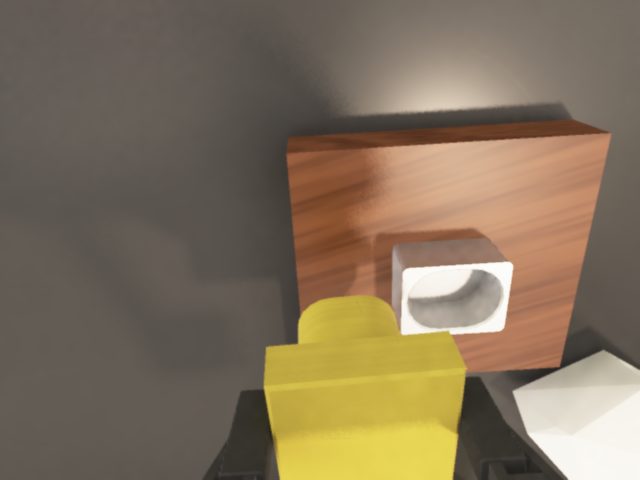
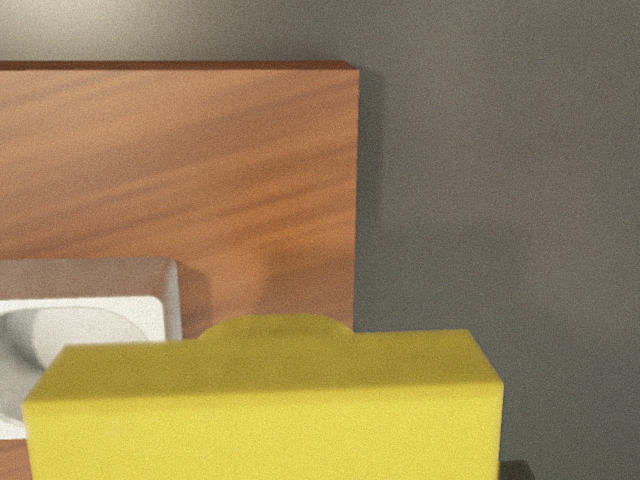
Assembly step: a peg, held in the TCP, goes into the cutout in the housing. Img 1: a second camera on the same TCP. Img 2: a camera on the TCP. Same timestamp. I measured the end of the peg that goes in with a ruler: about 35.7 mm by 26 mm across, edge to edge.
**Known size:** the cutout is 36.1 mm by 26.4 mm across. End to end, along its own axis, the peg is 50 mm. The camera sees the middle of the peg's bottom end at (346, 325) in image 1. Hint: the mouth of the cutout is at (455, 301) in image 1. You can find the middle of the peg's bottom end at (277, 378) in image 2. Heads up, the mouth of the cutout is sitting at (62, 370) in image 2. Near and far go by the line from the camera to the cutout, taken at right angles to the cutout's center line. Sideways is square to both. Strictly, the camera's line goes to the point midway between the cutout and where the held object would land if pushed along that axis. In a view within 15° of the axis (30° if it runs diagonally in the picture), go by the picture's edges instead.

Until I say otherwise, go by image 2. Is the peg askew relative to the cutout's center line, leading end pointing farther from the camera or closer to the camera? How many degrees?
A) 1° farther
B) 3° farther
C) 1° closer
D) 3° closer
B
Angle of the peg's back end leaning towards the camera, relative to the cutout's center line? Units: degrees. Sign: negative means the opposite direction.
3
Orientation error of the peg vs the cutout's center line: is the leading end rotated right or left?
right
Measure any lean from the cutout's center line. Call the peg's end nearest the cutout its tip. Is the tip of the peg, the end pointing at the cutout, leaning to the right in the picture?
Yes
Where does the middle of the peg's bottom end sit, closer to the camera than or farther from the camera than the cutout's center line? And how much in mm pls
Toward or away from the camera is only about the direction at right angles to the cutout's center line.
14.1 mm closer
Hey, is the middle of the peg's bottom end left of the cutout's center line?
no
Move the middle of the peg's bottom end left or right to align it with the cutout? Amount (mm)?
39.9 mm left
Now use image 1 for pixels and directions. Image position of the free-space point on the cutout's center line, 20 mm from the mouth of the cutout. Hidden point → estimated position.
(472, 333)
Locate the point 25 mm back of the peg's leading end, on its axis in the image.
(355, 376)
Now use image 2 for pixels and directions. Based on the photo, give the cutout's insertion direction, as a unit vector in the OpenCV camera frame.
[-0.08, -0.34, 0.94]
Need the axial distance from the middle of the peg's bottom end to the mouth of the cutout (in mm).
8.6
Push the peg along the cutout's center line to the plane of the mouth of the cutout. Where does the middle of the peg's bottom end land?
(277, 354)
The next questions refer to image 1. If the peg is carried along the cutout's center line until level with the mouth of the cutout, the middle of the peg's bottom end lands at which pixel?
(344, 311)
